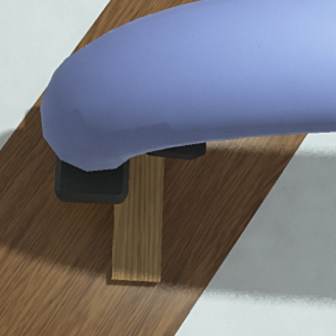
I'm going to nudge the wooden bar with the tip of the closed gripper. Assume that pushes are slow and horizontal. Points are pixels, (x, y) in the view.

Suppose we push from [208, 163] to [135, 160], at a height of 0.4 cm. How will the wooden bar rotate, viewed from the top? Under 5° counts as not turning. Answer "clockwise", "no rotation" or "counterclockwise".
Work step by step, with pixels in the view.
In the view, it goes mostly left.
The center of mass is at [138, 209].
The push's line passes above the center of mass.
Pushing left, above the center of mass, turns it counterclockwise.
Answer: counterclockwise
